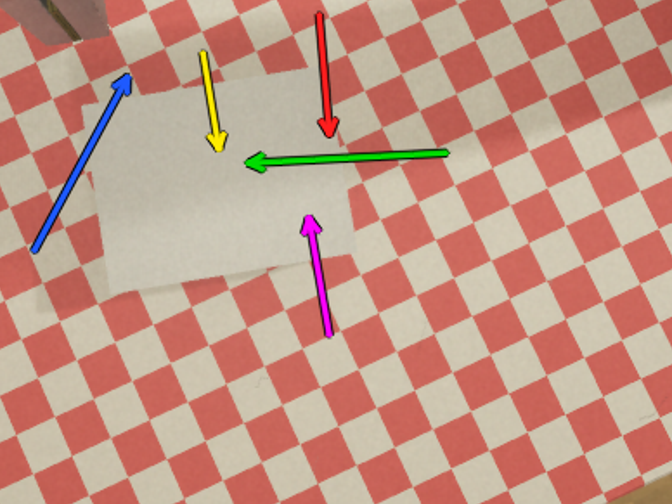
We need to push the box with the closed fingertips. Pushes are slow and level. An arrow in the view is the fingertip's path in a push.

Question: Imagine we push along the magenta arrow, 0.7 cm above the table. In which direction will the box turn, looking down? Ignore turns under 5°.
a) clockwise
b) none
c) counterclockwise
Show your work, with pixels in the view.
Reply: The push goes from (329, 334) to (308, 218).
In the view, it goes mostly up.
The center of mass is at (220, 182).
The push's line passes right of the center of mass.
Pushing up, right of the center of mass, turns it counterclockwise.
Answer: c
